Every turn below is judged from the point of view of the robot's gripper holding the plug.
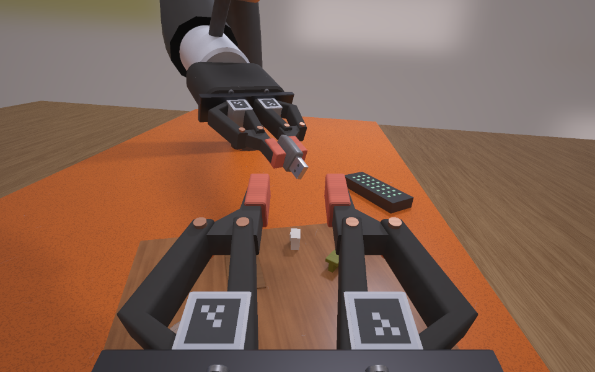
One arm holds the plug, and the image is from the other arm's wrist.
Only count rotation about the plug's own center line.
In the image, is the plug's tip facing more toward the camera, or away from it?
Toward
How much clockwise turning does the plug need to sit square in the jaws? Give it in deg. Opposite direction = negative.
15
